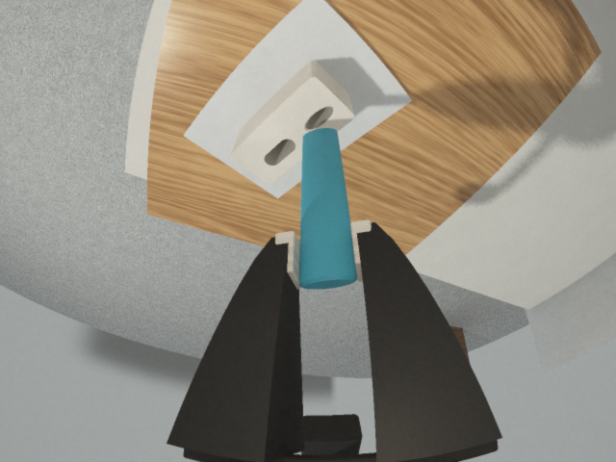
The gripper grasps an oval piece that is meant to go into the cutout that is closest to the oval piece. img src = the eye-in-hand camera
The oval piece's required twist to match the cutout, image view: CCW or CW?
CCW
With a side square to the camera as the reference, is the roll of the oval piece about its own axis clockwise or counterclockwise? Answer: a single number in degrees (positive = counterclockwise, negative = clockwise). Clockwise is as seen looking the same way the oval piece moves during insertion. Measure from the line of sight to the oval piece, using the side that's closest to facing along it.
9
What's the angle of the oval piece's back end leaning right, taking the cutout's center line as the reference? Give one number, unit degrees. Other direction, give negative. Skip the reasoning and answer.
0
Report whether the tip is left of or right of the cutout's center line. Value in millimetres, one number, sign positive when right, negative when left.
-0.4
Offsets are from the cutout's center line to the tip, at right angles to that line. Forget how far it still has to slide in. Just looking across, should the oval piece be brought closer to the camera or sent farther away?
closer
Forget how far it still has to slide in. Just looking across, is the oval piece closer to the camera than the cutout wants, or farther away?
farther away
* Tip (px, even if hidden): [319, 133]
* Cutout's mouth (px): [319, 119]
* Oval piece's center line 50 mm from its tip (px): [322, 182]
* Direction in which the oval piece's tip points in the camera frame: [0.00, -0.77, 0.63]
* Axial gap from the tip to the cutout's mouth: 9.8 mm
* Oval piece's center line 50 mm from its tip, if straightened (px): [322, 182]
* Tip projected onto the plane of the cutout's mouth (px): [319, 126]
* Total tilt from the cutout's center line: 0°
